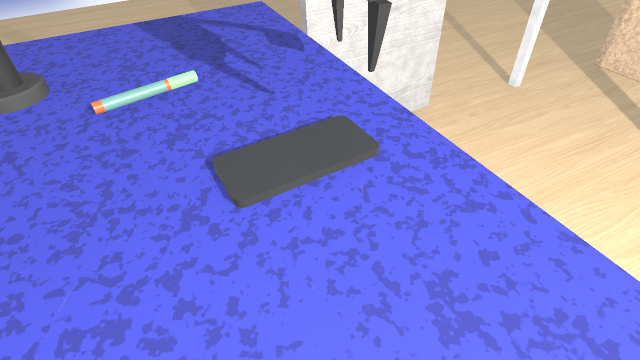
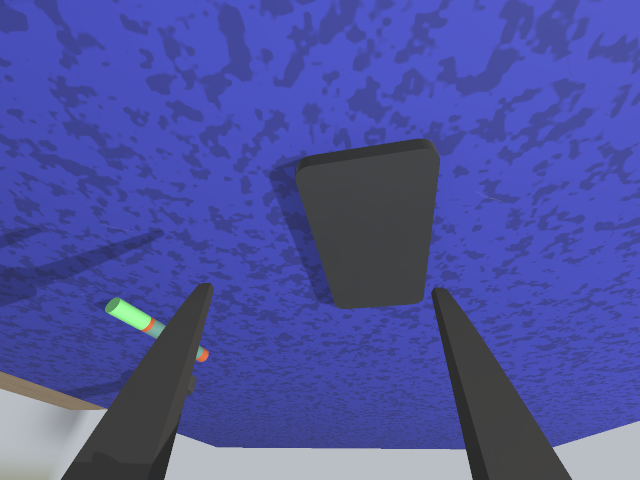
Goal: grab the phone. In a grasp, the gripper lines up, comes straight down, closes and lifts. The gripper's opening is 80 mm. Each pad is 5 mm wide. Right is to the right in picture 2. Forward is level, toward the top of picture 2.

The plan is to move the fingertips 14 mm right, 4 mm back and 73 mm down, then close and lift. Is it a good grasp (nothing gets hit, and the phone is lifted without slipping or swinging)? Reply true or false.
false

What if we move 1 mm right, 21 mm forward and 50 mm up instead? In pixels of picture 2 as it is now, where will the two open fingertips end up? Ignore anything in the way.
[131, 438] and [520, 448]

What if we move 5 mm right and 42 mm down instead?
[247, 206] and [423, 209]

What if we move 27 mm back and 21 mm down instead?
[238, 278] and [406, 281]

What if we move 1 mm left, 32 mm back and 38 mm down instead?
[244, 257] and [397, 260]
